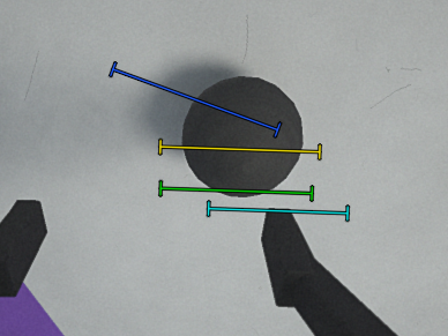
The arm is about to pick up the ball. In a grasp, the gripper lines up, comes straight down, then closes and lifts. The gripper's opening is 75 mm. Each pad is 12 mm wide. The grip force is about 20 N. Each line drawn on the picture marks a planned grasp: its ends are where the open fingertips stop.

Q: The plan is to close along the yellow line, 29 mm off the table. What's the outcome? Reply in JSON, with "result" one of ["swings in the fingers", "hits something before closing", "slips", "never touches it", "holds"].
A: {"result": "holds"}
